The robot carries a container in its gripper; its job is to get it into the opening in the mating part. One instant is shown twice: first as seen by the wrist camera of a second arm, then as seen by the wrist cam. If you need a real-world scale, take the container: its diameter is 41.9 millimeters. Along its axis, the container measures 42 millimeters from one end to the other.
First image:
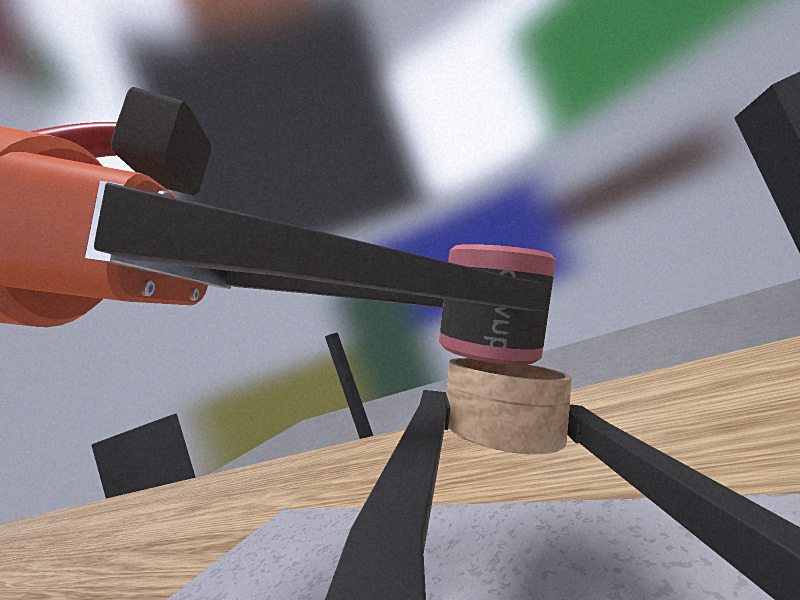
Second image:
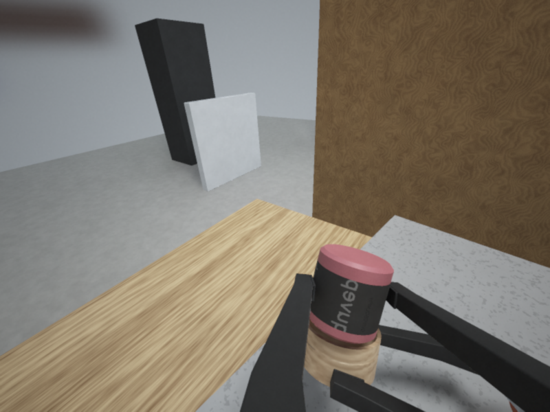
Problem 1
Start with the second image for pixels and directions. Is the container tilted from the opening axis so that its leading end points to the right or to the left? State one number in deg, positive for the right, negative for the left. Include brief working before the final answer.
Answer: Leading end at (338, 321)
30 mm back along its center line: (350, 274)
If it were straight, that would be at (345, 273)
The difference has a component of 5.3 px to the right
At about 1.79 px/mm, that's 5.3 / 1.79 = 3.0 mm
Its back end leans asin(3.0 / 30) = 6° that way, so its leading end points to the left
Answer: -6
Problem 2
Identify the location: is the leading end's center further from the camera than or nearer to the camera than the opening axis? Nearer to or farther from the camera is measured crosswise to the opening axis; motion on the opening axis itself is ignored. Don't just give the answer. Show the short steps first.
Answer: The second image: leading end at (338, 321), opening at (340, 323)
The first image: leading end at (487, 352), opening at (507, 367)
Let g be the gap along the axis, d the offset away from the second image's camera, and s the offset to the right in the second image
s ≈ -1.4 mm
In the second image it looks 0.6 mm out along the axis: 0.87 g + 0.49 d = 0.6
In the first image it looks -8.3 mm across the axis (right is positive): 0.98 d + 0.17 s = -8.3
Solving: g = 5.3 mm, d = -8.2 mm
Answer: Nearer
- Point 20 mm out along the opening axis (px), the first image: (511, 319)
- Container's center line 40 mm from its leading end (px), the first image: (500, 256)
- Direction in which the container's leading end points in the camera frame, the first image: [-0.11, 0.99, 0.07]
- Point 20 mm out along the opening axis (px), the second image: (345, 293)
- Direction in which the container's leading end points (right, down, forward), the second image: [-0.21, 0.97, 0.11]
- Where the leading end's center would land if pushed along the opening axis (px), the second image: (337, 329)
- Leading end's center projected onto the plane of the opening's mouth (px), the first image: (486, 364)
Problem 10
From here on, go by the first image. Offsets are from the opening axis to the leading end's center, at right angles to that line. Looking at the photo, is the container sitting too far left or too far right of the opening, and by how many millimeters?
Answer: Too far left, 8.3 mm
